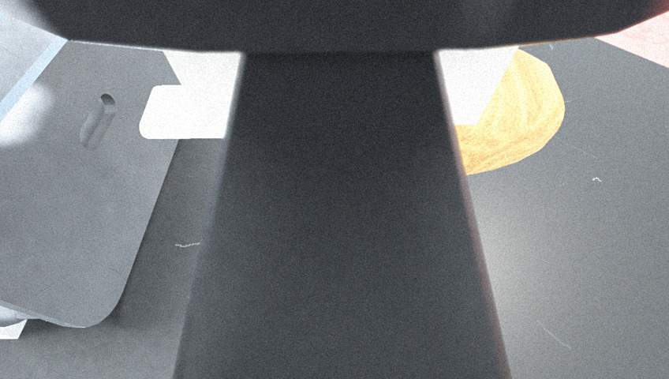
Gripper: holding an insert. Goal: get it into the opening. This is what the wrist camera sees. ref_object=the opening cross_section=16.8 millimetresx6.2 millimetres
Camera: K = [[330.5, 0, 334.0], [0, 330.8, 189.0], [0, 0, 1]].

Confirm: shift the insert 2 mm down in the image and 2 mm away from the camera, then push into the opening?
Not yet. Twist the insert 5° clockwise, as seen from its back end. Then make that move, and push it straight in.
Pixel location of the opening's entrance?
(99, 121)
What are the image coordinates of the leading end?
(150, 111)
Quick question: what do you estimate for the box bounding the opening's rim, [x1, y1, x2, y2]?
[80, 93, 116, 150]
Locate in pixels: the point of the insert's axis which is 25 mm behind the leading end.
(257, 110)
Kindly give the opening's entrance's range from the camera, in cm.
9.9 cm
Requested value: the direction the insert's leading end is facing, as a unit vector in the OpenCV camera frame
[-1.00, 0.01, 0.02]
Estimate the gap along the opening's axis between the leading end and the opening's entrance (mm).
14 mm
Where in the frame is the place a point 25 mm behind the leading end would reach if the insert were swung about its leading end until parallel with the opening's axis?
(257, 110)
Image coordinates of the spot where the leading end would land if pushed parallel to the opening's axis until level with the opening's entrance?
(91, 112)
